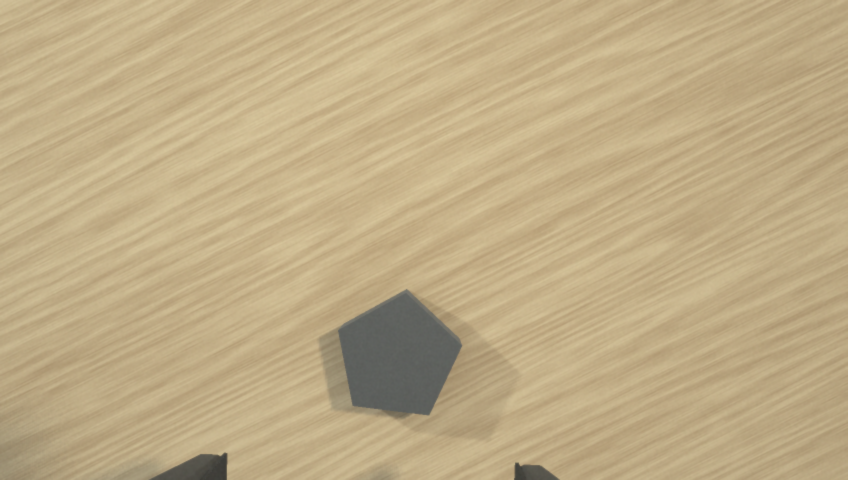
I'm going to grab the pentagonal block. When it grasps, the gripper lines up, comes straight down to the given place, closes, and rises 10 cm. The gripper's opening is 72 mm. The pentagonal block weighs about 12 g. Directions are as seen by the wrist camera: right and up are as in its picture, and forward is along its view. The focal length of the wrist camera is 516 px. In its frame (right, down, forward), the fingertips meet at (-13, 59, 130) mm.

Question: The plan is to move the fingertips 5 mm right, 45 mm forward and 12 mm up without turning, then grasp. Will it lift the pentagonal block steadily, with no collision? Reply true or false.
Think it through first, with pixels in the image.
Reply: Open fingertips: (292, 378) and (505, 385)
Their height above the table: 7 mm
Way in: clear.
The fingers overlap it by 5 mm from their tips.
Width at the pads: 33 mm
Once gripped, the pads press on it about 20° from head-on.
Weight: about 12 g
Center of mass: (398, 353), 9 mm horizontally from the middle of where it's gripped
The pads can hold that.
Answer: true

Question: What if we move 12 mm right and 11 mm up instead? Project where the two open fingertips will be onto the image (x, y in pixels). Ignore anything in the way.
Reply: (275, 426) and (563, 436)
